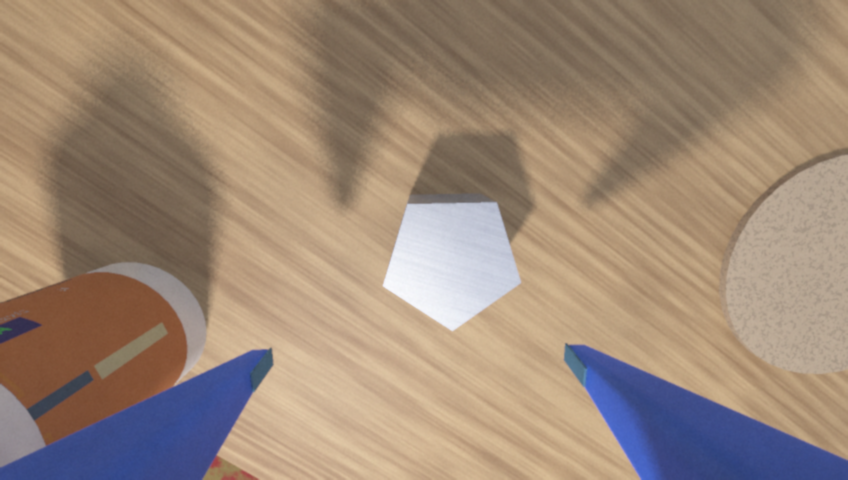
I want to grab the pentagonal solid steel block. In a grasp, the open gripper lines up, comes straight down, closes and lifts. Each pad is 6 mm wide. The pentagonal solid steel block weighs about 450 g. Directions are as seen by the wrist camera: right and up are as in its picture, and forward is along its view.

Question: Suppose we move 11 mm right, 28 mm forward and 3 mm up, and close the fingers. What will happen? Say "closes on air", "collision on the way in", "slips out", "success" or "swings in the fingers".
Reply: slips out

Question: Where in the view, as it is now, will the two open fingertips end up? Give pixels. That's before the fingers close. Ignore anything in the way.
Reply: (330, 324) and (564, 320)
